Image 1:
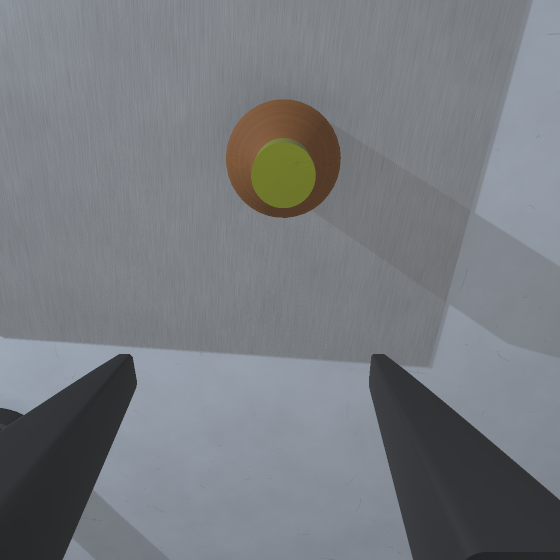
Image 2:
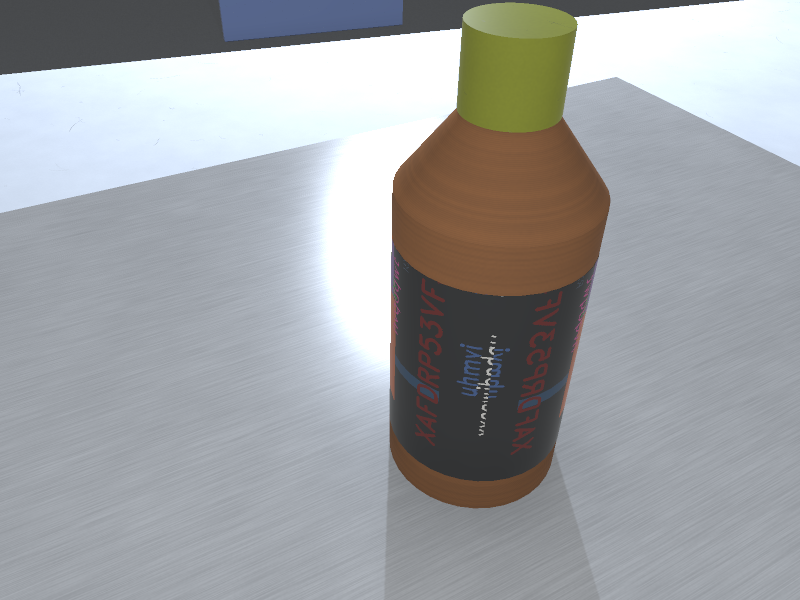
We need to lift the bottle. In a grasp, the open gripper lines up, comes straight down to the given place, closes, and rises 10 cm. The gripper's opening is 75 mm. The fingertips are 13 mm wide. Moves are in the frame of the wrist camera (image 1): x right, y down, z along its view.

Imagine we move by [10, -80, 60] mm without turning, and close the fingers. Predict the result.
It's held firmly, and lifts cleanly.

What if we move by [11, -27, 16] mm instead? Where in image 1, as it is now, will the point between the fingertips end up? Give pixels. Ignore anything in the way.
[285, 282]

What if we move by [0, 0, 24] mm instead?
[256, 355]

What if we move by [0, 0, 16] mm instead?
[255, 359]

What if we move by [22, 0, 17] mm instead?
[317, 359]
